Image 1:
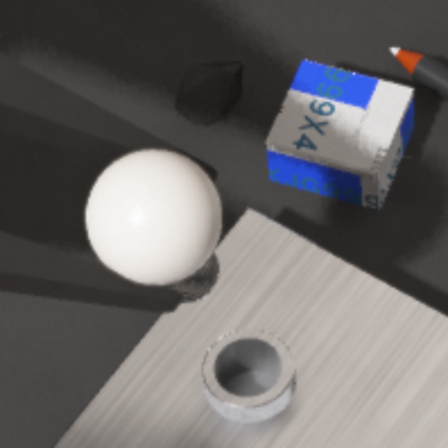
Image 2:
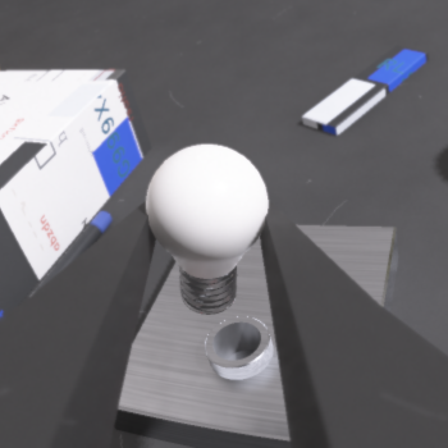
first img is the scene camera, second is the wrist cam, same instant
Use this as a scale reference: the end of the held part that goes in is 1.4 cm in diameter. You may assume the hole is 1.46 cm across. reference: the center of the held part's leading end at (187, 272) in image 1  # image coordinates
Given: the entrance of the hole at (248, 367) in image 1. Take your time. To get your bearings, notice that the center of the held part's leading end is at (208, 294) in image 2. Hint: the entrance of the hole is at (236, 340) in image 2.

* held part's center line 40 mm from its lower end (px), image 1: (142, 197)
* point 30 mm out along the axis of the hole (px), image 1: (238, 291)
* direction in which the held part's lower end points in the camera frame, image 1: [0.18, 0.40, 0.90]
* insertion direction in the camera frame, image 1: [0.05, 0.58, 0.81]
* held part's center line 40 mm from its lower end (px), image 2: (206, 169)
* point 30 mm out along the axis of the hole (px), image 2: (213, 271)
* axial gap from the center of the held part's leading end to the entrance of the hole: 32.7 mm
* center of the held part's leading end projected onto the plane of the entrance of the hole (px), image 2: (236, 369)
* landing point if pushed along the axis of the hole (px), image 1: (200, 355)
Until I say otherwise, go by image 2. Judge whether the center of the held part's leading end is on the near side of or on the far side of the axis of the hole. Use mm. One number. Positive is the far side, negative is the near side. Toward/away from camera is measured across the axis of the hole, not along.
-10.3
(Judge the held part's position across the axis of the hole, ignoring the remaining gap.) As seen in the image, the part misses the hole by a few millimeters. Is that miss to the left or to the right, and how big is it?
To the left, 3.0 mm
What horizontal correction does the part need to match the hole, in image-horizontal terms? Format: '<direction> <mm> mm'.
right 3.0 mm
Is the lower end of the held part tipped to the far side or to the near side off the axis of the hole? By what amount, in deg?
far side, 7°
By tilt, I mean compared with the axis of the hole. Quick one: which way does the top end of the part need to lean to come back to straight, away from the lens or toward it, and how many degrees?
Away from the lens, 7°
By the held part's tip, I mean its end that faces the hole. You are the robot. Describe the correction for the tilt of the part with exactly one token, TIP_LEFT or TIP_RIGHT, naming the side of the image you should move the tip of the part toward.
TIP_RIGHT
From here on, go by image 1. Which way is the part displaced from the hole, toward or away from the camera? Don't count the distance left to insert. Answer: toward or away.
away
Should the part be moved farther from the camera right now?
No
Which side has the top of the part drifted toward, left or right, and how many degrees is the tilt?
Left, 9°
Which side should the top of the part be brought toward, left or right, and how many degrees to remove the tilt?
Right, 9°
